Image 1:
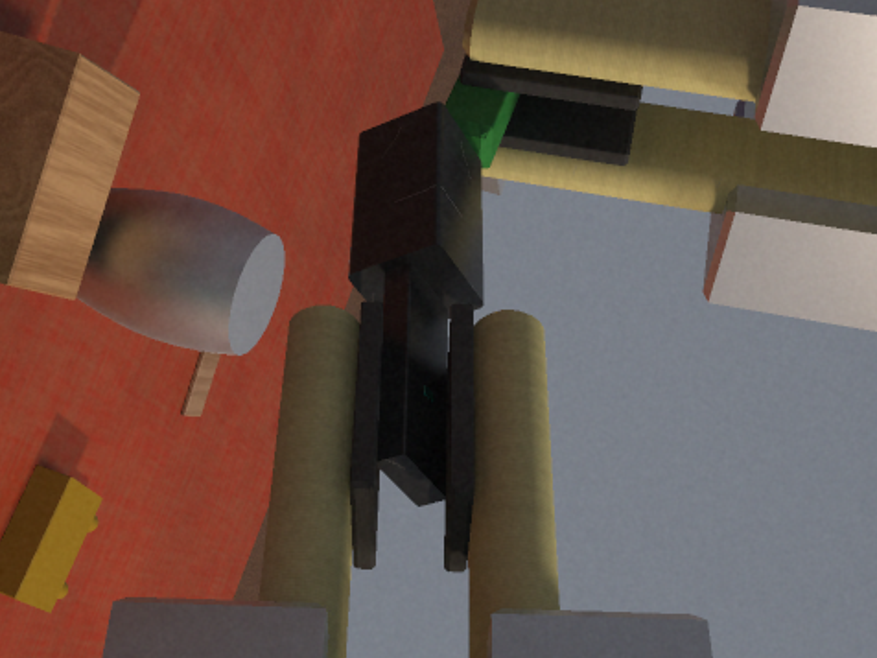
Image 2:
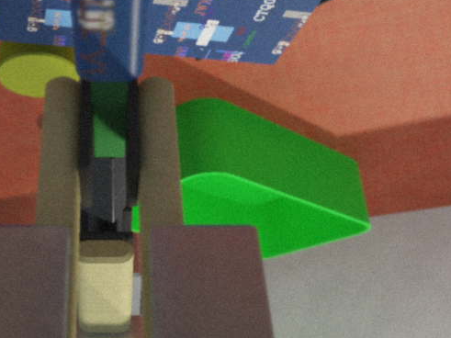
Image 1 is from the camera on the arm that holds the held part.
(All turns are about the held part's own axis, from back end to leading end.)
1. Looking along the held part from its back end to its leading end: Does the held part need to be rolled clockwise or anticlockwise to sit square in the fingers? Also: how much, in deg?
clockwise, 29 deg
